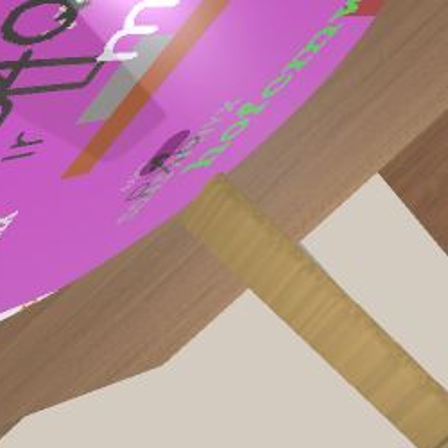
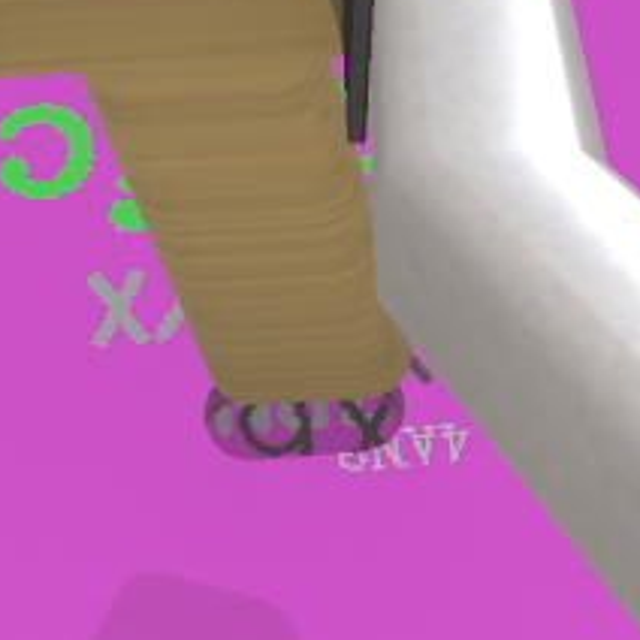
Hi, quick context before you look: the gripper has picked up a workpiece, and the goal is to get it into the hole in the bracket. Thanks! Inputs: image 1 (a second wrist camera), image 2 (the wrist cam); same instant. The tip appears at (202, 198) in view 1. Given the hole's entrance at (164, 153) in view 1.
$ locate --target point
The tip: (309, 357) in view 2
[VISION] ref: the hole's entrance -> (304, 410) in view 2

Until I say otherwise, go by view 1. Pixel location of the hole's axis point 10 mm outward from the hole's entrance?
(202, 200)
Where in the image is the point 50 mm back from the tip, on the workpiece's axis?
(399, 388)
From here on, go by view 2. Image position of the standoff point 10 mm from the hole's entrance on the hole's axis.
(309, 357)
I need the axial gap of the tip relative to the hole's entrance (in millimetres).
9.7 mm
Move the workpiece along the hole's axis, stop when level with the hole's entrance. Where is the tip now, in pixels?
(304, 409)
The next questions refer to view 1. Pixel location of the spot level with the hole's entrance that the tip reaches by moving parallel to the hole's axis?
(164, 153)
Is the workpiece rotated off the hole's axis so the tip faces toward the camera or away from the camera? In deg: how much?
away, 5 degrees
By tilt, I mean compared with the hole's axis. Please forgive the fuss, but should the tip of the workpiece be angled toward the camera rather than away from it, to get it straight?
Yes
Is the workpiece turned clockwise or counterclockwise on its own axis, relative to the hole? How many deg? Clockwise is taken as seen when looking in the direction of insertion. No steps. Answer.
clockwise, 5 degrees
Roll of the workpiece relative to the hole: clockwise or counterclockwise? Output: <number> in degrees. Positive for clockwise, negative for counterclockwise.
5
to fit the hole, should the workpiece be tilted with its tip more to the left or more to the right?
right
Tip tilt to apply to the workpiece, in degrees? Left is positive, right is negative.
-7°
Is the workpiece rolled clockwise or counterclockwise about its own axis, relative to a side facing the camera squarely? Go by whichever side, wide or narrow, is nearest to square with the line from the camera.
counterclockwise
